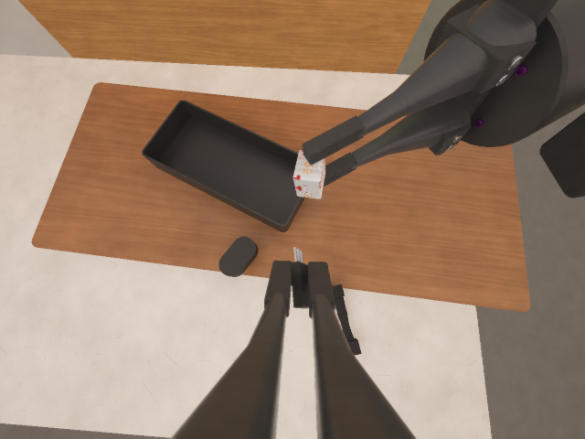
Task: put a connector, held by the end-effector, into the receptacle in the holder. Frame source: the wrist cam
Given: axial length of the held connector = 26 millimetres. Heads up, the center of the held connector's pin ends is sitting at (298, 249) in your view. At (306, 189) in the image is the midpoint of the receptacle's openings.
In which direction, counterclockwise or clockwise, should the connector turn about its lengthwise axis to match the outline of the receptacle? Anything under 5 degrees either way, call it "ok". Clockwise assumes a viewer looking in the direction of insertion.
clockwise

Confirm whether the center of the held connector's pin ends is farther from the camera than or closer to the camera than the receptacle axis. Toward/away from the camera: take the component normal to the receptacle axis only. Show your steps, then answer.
Leading end at (298, 249), receptacle at (306, 189)
Gap along the axis ≈ 30.0 mm
Pushed straight in, it lands at (309, 191)
Its miss has a component of 1.6 px farther from the camera
Scale that way ≈ 0.86 px/mm
Offset = 1.6 / 0.86 = 1.9 mm
Final answer: farther

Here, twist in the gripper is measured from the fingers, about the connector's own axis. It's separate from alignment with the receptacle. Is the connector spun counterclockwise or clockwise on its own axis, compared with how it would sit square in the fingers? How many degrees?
counterclockwise, 23 degrees

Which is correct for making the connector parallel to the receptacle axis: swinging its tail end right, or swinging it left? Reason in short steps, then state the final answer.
Leading end at (298, 249)
20 mm back along its center line: (302, 293)
If it were straight, that would be at (289, 292)
The difference has a component of 12.8 px right
At about 2.29 px/mm, that's 12.8 / 2.29 = 5.6 mm
Its tail end leans asin(5.6 / 20) = 16° that way, so its leading end points left
Final answer: left

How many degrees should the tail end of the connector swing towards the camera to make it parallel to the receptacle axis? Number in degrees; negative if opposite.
-5

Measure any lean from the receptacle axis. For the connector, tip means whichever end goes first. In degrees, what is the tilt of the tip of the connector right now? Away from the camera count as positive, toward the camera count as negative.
+5°

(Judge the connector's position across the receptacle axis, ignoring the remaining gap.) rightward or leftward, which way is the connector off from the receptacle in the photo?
rightward

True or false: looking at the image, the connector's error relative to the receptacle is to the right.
True

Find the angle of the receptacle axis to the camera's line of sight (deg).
64 degrees

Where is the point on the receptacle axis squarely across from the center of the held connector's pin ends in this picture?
(294, 247)
